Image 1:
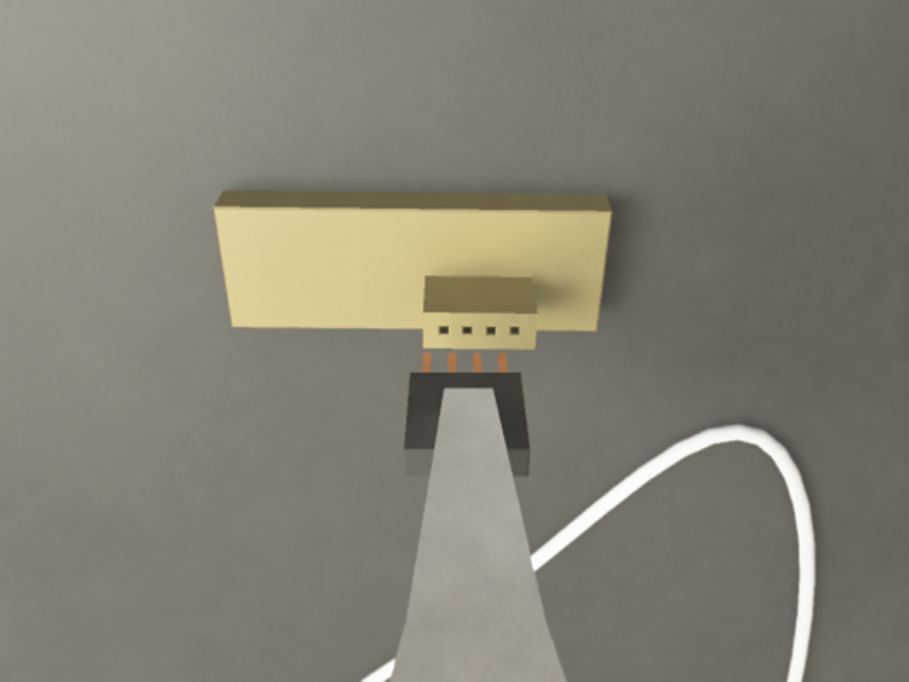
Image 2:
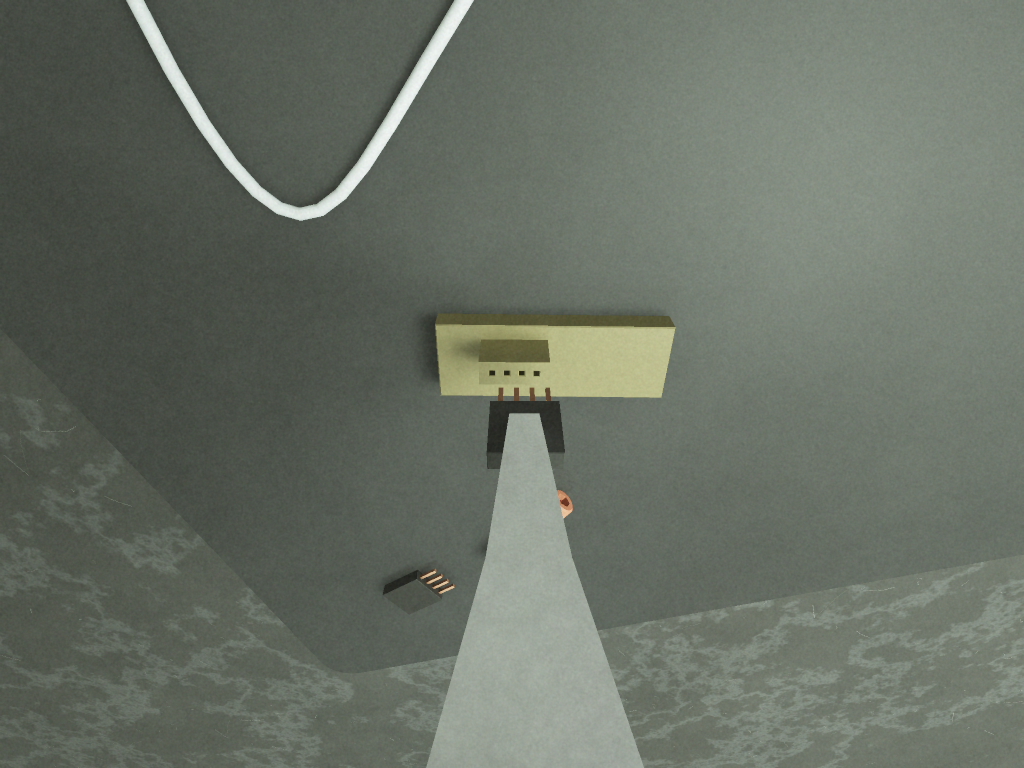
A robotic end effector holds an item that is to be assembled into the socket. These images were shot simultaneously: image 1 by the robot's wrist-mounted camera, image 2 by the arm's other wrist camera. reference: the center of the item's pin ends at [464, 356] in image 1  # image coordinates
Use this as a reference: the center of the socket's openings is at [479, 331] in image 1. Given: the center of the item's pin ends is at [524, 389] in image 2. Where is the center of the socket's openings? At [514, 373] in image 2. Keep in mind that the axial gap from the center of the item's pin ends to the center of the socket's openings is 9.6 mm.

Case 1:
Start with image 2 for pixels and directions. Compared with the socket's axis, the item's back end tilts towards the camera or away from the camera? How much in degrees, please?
2° away

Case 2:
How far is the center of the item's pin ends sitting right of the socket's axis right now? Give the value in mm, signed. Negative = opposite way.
+3.3
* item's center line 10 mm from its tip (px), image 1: [465, 384]
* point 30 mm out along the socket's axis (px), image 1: [483, 419]
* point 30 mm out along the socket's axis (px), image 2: [514, 428]
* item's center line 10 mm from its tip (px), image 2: [524, 408]
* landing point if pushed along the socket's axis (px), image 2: [523, 373]
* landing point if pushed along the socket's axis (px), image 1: [464, 330]

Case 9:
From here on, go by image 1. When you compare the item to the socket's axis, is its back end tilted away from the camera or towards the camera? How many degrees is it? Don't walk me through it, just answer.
2° towards
